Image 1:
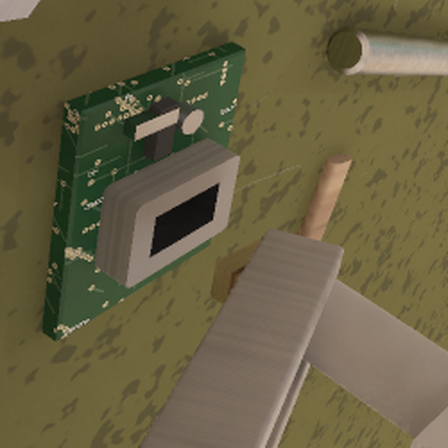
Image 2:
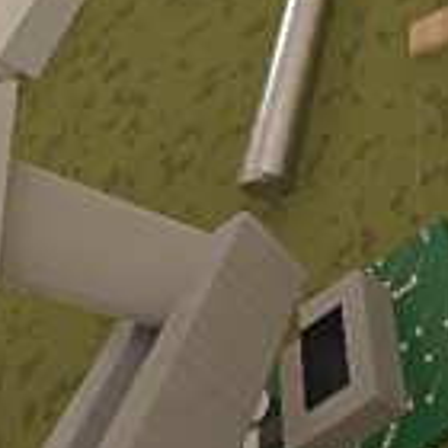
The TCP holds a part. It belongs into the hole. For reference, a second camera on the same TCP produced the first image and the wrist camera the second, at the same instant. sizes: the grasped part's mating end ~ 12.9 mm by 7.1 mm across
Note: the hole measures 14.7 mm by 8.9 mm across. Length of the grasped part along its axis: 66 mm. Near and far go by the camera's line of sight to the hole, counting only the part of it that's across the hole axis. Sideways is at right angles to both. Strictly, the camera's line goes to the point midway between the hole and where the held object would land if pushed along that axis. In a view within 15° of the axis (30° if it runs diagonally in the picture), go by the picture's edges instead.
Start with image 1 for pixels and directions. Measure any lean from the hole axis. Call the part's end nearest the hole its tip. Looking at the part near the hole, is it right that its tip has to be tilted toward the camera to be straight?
Yes

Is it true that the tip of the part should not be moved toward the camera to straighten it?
No

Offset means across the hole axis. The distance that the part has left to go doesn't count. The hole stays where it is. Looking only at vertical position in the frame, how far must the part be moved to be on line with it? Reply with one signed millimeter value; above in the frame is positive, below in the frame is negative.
+1.3 mm

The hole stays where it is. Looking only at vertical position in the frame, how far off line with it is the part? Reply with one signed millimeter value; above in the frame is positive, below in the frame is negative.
-1.3 mm

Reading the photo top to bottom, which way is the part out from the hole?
Toward the bottom

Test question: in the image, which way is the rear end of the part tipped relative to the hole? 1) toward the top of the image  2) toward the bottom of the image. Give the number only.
2

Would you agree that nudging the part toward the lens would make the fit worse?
No
